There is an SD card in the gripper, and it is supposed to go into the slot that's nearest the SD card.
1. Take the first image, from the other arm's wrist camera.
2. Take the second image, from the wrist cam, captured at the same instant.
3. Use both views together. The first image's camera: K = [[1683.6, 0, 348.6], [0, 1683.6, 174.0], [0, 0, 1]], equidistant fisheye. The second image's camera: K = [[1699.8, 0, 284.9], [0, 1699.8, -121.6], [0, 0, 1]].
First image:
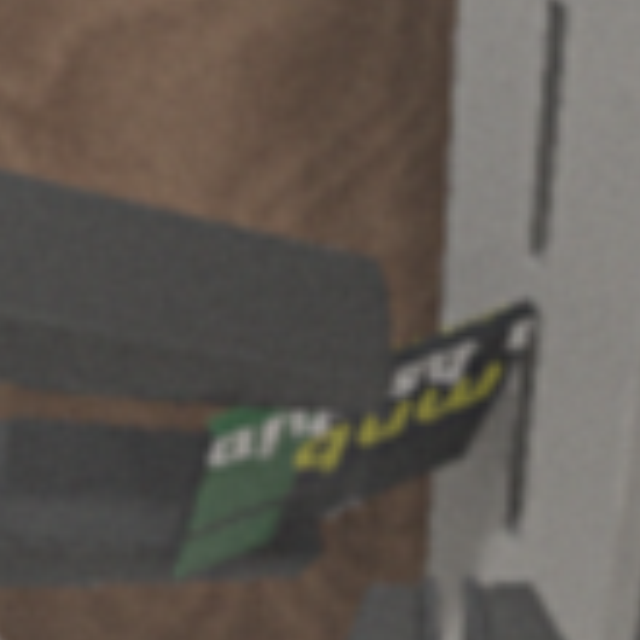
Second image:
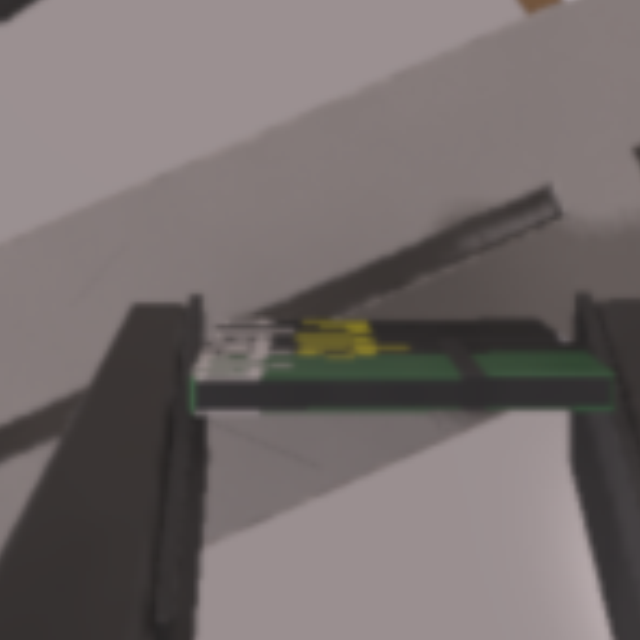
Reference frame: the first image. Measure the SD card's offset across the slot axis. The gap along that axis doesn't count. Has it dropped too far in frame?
No
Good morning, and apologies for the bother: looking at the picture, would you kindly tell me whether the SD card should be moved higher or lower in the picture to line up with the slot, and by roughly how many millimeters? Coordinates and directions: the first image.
Lower, by 5.6 mm
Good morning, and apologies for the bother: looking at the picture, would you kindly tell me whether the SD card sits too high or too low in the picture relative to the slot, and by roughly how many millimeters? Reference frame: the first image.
Too high, by 5.6 mm
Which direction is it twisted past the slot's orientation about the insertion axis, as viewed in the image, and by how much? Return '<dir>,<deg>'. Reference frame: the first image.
clockwise,23
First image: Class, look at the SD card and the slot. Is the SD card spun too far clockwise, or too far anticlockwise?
clockwise
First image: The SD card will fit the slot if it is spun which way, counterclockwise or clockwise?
counterclockwise
